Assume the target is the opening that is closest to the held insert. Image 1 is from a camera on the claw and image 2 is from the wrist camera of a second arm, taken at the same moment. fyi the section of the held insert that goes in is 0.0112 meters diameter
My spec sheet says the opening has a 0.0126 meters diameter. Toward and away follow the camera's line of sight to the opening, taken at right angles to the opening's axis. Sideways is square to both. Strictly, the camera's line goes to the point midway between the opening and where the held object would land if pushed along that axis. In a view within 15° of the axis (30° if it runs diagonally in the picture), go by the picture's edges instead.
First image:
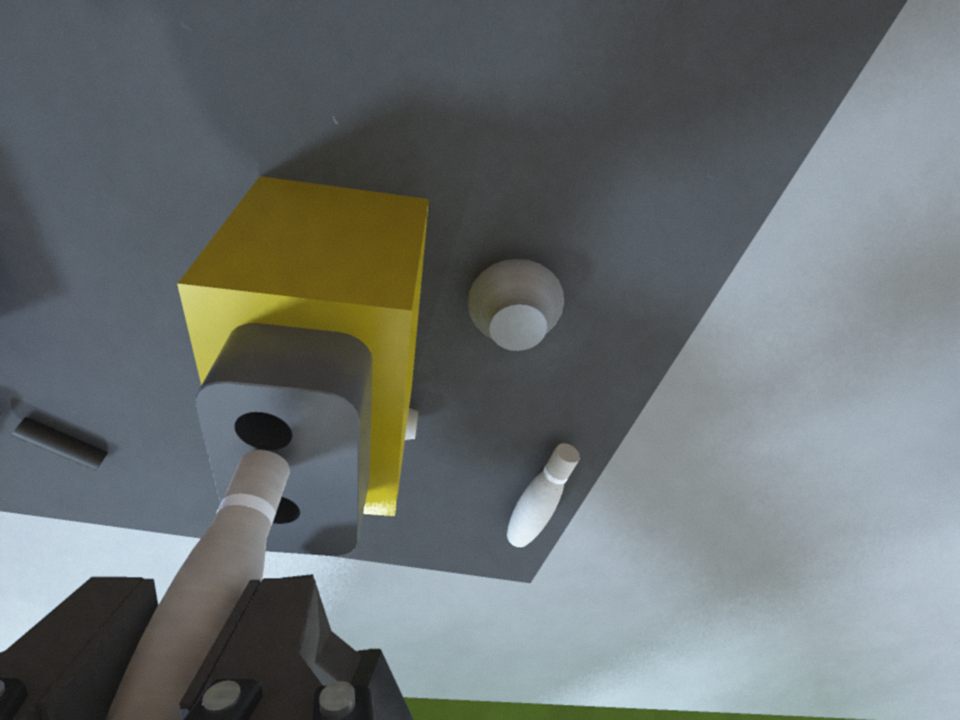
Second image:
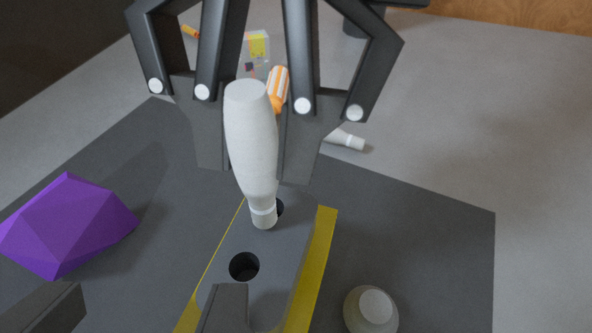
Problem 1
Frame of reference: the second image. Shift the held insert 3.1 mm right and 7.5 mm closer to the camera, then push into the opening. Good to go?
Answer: No. That move goes the wrong way. Move the held insert 3.1 mm right and 7.5 mm farther from the camera. Then guide it straight in.
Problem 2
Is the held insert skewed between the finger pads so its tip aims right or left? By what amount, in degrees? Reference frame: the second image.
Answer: 1.1° right
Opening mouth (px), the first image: x=263, y=431
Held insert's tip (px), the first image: x=265, y=465
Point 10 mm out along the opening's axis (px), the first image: x=249, y=466
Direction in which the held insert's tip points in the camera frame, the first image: [0.01, -0.64, 0.77]
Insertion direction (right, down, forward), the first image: [-0.01, -0.64, 0.77]
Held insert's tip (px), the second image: x=264, y=218
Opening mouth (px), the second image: x=270, y=207
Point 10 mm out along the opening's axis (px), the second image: x=269, y=195
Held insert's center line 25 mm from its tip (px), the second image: x=259, y=184
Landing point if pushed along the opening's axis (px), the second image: x=265, y=222
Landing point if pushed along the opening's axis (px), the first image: x=269, y=455
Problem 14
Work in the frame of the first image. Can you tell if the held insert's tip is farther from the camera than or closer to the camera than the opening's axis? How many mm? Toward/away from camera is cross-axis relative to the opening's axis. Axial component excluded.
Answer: 7.5 mm farther
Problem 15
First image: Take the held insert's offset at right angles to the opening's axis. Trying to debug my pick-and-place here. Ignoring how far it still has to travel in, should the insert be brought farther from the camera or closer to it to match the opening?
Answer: Closer
